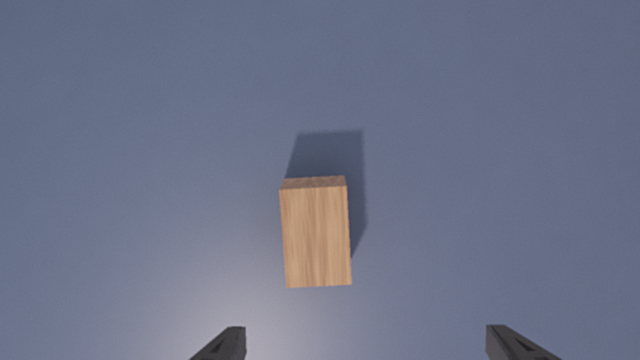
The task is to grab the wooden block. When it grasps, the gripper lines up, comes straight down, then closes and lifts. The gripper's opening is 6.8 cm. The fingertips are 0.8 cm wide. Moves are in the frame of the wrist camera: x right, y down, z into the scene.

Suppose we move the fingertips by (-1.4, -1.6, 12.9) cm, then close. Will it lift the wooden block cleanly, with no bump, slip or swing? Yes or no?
Yes

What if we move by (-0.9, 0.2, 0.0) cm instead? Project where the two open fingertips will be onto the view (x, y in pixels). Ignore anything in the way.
(216, 345) and (455, 344)

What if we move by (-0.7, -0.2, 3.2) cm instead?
(239, 306) and (438, 305)

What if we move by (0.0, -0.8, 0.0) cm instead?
(246, 311) and (485, 310)
